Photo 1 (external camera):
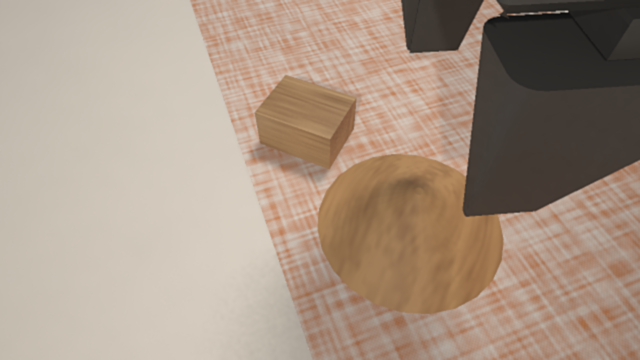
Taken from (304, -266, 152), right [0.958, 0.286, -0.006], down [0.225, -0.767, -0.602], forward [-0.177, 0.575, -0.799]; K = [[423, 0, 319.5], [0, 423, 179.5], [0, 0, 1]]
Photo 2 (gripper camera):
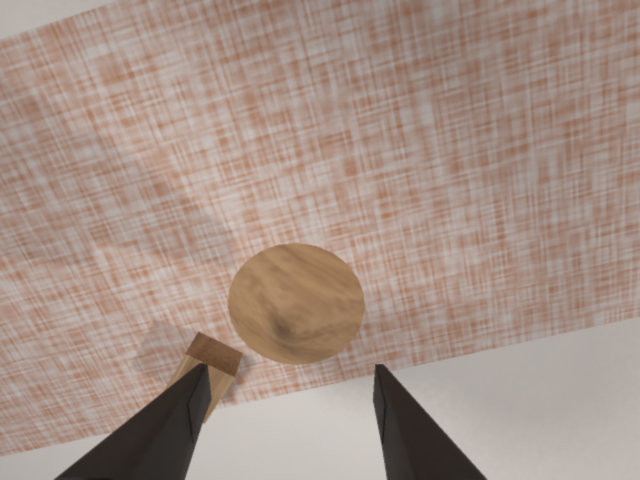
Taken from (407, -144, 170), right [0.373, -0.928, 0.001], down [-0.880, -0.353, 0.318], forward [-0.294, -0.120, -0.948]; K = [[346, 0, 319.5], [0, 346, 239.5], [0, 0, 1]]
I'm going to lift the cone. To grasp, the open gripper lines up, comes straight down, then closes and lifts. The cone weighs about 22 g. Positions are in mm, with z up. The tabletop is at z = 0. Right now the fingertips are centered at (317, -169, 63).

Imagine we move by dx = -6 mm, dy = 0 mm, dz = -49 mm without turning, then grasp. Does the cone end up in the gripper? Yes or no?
No

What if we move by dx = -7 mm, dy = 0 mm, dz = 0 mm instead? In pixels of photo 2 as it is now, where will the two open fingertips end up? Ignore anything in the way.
(204, 396) and (365, 397)

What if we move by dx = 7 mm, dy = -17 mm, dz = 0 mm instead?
(258, 380) and (423, 380)

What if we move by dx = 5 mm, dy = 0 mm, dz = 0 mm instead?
(213, 370) and (379, 371)

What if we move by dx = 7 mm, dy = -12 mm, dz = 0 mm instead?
(245, 376) and (410, 377)
